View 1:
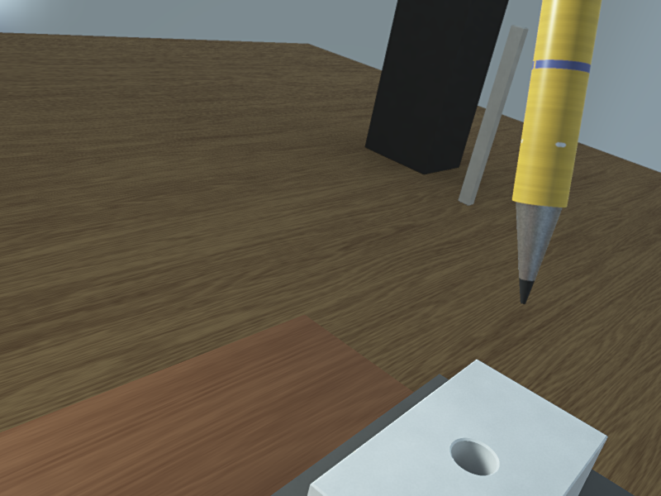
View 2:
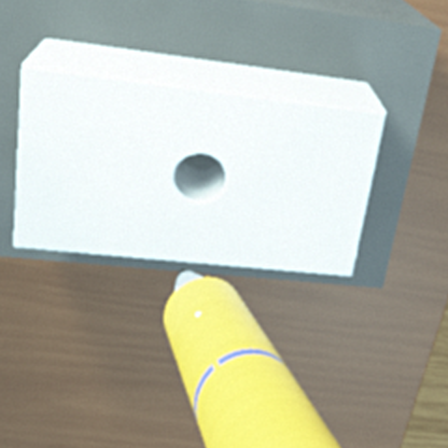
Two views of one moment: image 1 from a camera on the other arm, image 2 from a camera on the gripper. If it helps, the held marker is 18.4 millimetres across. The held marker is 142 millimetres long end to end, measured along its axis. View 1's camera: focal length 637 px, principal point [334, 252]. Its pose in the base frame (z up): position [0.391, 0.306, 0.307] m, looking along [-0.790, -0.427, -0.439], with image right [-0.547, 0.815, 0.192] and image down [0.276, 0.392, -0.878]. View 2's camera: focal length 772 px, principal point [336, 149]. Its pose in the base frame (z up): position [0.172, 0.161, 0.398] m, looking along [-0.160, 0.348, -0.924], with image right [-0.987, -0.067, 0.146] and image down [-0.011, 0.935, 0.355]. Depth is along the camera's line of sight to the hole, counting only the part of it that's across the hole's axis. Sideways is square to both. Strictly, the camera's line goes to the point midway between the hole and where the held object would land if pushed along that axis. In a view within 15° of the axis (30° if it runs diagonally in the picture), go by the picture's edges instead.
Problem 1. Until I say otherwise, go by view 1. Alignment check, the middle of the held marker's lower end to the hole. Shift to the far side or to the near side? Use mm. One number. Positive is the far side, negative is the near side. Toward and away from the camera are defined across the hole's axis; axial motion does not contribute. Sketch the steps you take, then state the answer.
View 1: leading end at [523, 303], hole at [474, 456]
View 2: leading end at [182, 271], hole at [199, 178]
Let g be the gap along the axis, d the offset away from view 1's camera, and s the offset to the right in view 1
s ≈ -3.6 mm
In view 1 it looks 55.9 mm out along the axis: 0.77 g + 0.63 d + 0.01 s = 55.9
In view 2 it looks -3.7 mm across the axis (right is positive): 0.98 d + 0.19 s = -3.7
Solving: g = 75.2 mm, d = -3.1 mm
Final answer: 3.1
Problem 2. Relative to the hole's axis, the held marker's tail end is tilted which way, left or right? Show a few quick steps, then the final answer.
Leading end at [523, 303]
50 mm back along its center line: [545, 163]
If it were straight, that would be at [572, 173]
The difference has a component of 29.9 px left
At about 3.12 px/mm, that's 29.9 / 3.12 = 9.6 mm
Its tail end leans asin(9.6 / 50) = 11° that way, so its leading end points right
Final answer: Left
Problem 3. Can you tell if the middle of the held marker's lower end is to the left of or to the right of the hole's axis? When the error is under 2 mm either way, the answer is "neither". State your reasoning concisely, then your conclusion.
Leading end at [523, 303], hole at [474, 456]
Gap along the axis ≈ 74.7 mm
Pushed straight in, it lands at [464, 456]
Its miss has a component of 9.3 px left
Scale that way ≈ 2.55 px/mm
Offset = 9.3 / 2.55 = 3.6 mm
Final answer: Left
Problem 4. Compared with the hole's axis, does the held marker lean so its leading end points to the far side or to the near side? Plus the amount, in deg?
12° to the near side
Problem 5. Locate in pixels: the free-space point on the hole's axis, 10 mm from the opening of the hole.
[481, 438]
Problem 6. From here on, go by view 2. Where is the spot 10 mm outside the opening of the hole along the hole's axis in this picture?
[199, 189]
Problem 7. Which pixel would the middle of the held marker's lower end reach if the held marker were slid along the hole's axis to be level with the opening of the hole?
[190, 170]
